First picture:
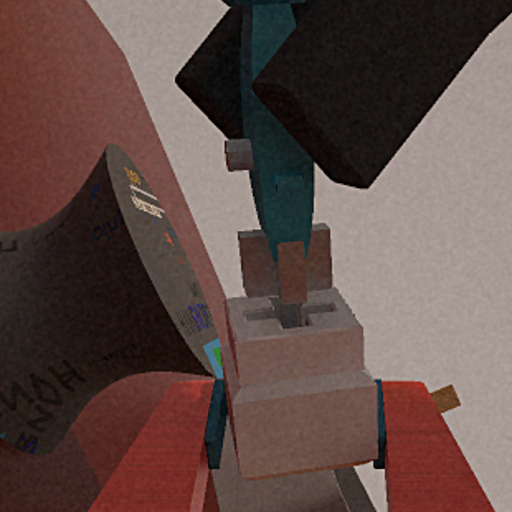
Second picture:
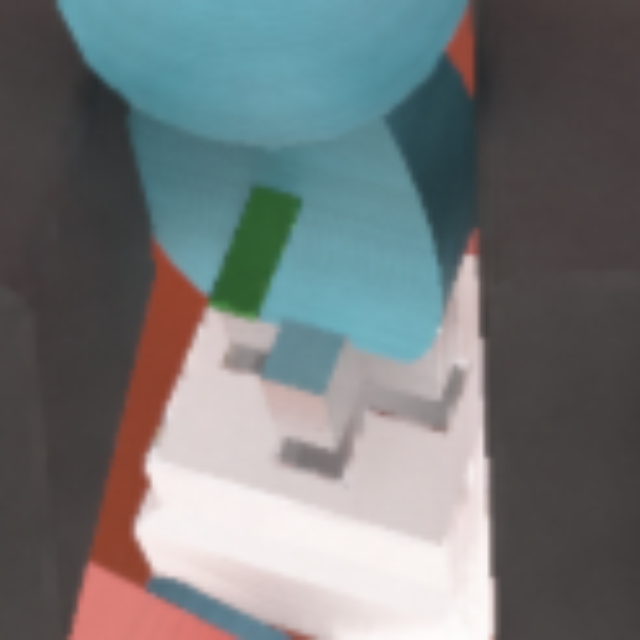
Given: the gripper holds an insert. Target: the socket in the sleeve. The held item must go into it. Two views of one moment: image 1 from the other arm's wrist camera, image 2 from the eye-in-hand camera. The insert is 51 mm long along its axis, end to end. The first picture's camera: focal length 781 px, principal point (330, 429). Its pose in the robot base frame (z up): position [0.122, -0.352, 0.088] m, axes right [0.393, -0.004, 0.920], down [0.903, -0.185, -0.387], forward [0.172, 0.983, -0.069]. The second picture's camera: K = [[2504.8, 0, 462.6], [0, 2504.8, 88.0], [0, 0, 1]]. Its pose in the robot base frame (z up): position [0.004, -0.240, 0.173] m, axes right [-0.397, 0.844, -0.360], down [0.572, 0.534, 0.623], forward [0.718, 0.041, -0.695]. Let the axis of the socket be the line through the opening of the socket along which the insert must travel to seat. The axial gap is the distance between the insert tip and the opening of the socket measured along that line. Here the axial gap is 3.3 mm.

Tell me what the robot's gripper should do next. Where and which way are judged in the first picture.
It's lined up and straight, so push it straight in.

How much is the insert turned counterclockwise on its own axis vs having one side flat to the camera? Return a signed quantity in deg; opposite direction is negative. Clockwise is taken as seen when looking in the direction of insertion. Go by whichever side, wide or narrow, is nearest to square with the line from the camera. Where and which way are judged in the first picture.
8

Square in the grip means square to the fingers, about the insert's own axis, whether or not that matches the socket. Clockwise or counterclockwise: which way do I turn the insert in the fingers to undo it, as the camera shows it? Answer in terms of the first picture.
counterclockwise

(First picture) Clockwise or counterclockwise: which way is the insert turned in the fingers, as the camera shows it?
clockwise
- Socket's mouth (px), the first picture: (289, 310)
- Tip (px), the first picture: (288, 290)
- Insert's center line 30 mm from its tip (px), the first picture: (271, 73)
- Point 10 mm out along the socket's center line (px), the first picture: (284, 246)
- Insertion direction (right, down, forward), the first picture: [0.04, 0.87, 0.49]
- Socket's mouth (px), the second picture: (346, 364)
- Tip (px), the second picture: (344, 344)
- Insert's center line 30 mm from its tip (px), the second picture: (297, 104)
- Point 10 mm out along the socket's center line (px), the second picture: (333, 298)
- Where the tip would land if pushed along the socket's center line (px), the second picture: (348, 365)
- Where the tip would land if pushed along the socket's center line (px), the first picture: (289, 310)
